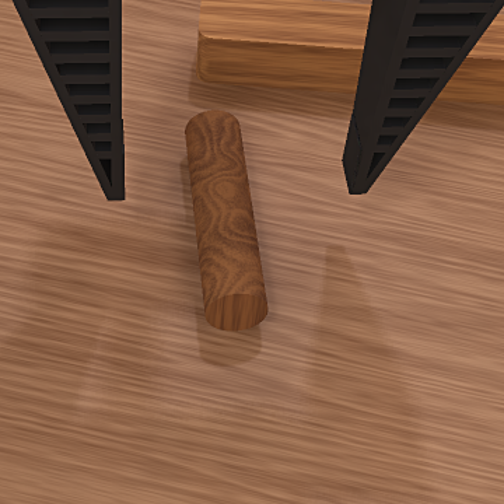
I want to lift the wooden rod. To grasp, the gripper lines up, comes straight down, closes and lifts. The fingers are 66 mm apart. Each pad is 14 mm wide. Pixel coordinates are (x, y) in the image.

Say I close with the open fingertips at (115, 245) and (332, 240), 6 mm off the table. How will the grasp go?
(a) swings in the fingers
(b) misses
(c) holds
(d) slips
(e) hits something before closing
c
